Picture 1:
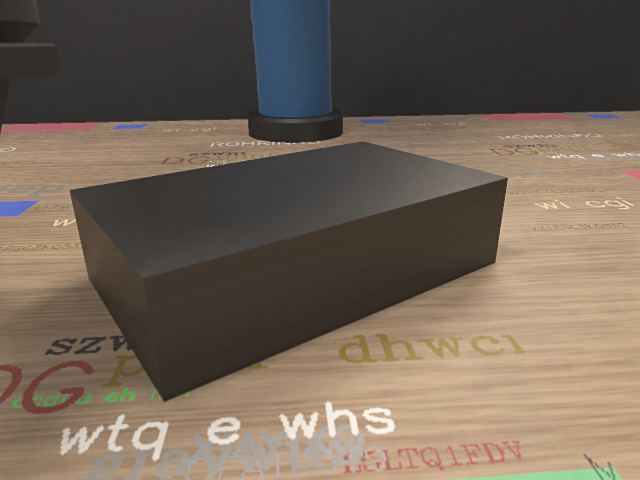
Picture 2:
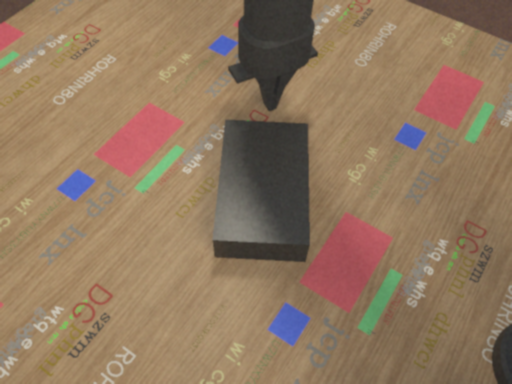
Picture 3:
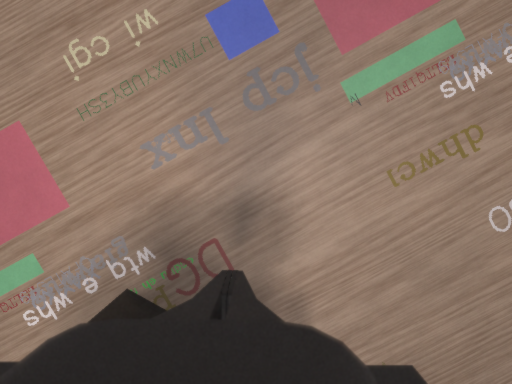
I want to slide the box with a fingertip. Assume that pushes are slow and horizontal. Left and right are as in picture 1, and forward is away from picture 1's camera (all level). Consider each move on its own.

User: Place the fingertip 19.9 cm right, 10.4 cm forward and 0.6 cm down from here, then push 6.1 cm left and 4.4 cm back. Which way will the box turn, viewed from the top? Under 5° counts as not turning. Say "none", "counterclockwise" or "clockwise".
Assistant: clockwise

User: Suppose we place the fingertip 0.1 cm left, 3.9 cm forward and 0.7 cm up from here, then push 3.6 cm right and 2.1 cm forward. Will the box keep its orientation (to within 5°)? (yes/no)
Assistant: no

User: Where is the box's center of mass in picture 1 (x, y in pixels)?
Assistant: (296, 228)

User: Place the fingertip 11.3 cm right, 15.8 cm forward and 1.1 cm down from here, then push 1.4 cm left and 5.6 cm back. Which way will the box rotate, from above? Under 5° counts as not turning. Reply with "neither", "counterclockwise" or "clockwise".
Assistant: clockwise

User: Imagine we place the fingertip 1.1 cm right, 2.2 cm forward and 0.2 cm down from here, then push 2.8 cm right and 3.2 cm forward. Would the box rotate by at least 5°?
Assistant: Yes.

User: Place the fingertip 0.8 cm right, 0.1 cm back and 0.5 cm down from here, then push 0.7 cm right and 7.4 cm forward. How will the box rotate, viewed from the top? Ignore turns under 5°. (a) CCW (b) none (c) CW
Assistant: c

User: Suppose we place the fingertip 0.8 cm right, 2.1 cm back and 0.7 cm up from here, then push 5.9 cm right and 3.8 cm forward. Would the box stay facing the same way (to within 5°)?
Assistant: No.

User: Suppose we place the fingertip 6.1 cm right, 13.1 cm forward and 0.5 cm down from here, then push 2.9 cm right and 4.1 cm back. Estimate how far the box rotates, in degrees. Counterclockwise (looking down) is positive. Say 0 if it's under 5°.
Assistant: -13

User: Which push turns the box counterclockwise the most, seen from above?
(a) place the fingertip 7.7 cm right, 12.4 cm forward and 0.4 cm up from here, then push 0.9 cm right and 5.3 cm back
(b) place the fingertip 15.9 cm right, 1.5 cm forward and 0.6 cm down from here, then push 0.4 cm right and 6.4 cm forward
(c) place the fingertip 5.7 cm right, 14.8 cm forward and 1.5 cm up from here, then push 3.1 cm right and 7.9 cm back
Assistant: (b)
